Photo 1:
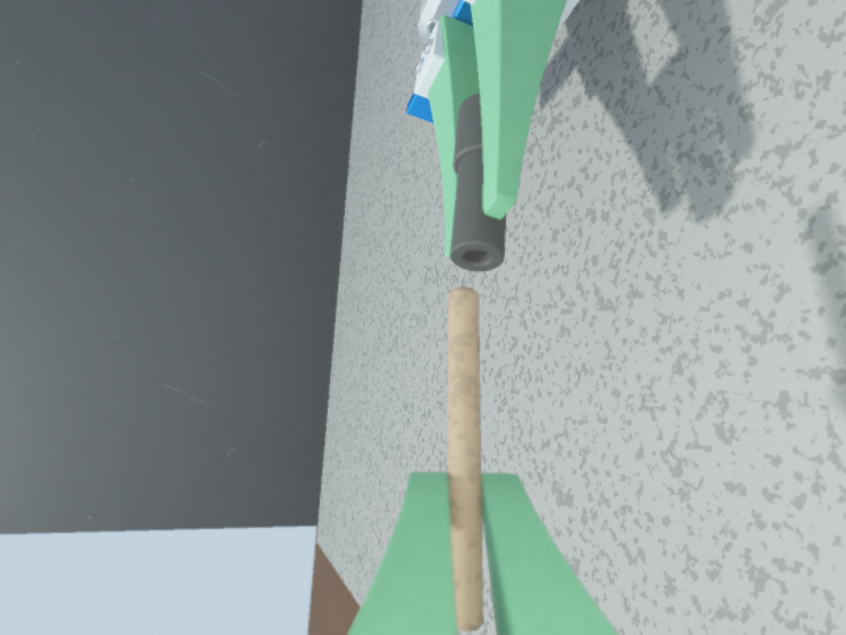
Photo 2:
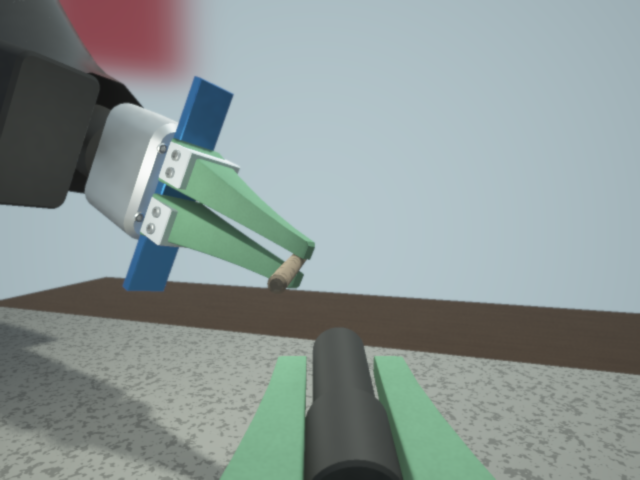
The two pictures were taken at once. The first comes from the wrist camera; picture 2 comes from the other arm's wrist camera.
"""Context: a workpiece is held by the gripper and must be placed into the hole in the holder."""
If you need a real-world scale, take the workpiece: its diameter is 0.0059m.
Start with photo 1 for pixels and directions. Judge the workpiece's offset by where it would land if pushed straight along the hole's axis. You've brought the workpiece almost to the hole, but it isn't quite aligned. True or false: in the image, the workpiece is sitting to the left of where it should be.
True

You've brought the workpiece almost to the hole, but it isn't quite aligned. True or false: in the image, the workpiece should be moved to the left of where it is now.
False

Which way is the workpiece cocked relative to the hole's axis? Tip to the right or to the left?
Left

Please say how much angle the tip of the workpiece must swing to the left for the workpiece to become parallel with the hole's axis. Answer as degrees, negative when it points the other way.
-5

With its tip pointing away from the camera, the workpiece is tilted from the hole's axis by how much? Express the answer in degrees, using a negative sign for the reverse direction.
-9

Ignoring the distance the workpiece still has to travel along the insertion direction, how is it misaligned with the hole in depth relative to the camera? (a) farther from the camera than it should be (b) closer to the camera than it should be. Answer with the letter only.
b

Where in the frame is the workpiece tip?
(463, 290)

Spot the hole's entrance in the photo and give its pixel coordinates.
(476, 258)

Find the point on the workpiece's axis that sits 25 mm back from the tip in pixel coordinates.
(464, 420)

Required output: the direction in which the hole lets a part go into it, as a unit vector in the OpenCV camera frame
[0.11, -0.88, 0.46]

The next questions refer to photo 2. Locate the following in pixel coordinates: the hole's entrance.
(338, 350)

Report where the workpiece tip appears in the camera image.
(276, 284)

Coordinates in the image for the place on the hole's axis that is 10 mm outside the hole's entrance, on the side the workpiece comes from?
(336, 331)

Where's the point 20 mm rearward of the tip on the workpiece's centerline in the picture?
(287, 271)

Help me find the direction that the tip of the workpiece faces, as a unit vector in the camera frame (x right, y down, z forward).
[-0.11, 0.11, -0.99]

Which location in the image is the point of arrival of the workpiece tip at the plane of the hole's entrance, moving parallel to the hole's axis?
(270, 314)

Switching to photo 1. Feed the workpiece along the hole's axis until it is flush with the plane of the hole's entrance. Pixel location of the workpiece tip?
(470, 207)

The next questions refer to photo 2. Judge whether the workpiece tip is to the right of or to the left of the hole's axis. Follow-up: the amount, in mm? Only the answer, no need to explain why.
17 mm left

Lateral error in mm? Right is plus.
-17 mm
